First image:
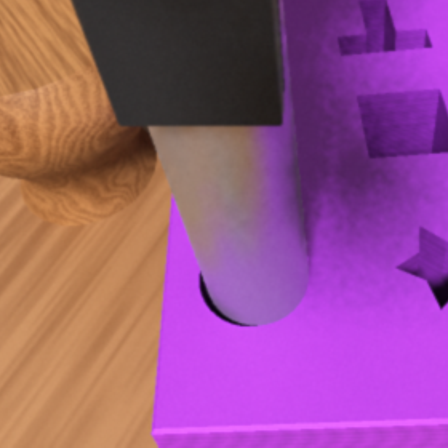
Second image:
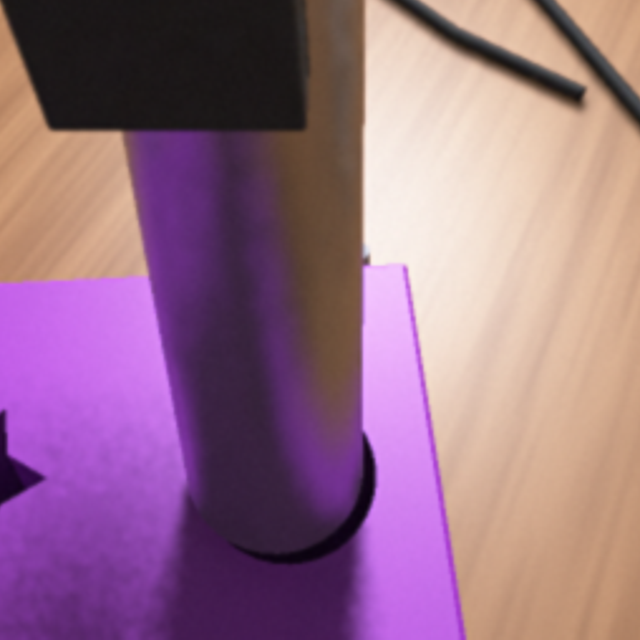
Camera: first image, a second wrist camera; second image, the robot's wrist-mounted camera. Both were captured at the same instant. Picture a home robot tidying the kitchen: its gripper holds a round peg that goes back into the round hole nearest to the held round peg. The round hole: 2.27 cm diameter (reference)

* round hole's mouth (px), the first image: (250, 276)
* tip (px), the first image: (257, 273)
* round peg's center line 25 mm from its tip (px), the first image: (243, 213)
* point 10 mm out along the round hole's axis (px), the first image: (245, 250)
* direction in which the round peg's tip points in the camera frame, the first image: [0.14, 0.68, 0.72]
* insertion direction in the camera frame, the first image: [0.13, 0.74, 0.66]
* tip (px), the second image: (273, 464)
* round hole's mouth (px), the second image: (286, 470)
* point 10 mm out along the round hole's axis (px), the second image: (282, 431)
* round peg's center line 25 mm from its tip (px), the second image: (262, 342)
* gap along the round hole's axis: 1 mm
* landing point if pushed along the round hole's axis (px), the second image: (274, 468)
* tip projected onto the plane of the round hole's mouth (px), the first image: (257, 276)
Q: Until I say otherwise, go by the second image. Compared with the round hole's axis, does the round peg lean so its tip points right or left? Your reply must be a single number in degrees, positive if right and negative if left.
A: -1
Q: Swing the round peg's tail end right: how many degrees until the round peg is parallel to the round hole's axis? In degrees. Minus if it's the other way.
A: -1
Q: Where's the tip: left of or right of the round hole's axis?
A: left
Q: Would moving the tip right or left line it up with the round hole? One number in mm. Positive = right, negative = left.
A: 1
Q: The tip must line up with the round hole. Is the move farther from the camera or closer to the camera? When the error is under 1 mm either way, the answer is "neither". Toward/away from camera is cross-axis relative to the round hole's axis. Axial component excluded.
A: neither
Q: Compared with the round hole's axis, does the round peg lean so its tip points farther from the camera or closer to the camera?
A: closer
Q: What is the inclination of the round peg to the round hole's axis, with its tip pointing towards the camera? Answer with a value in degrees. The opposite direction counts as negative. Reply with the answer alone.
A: 5
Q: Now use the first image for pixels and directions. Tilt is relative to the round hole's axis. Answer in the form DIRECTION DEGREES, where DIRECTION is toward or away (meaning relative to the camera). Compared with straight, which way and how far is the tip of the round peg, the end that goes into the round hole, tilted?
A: away 5
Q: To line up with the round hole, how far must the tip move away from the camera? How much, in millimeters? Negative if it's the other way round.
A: 0
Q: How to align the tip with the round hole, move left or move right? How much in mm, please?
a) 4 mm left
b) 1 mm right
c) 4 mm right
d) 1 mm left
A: d
